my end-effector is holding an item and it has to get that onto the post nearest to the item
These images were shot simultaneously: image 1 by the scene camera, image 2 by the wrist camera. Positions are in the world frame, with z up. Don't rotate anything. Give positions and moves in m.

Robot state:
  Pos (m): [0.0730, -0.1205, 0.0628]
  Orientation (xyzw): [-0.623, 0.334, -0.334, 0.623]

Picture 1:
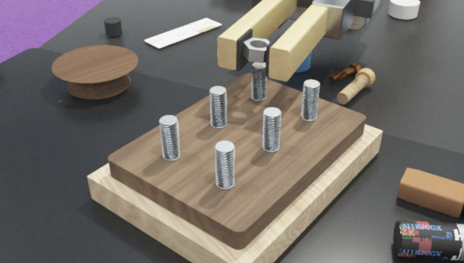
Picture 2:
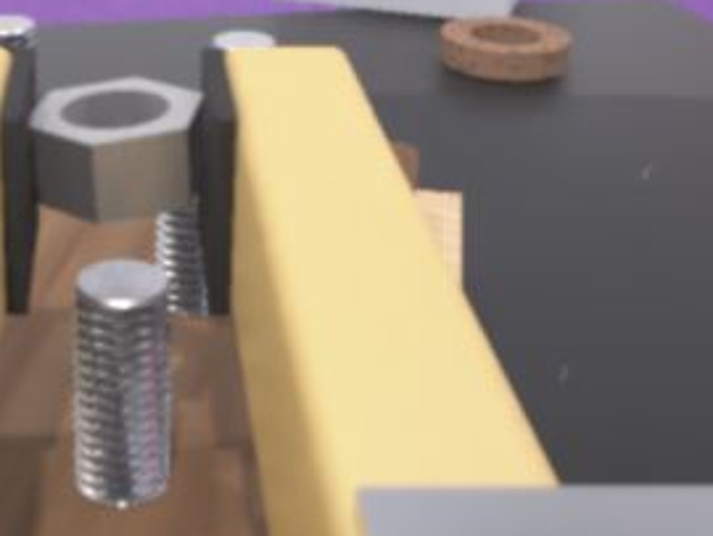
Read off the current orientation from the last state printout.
[-0.623, 0.334, -0.334, 0.623]

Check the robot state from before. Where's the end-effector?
[0.0730, -0.1205, 0.0628]

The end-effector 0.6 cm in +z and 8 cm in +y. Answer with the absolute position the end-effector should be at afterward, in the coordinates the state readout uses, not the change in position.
[0.0730, -0.0405, 0.0688]
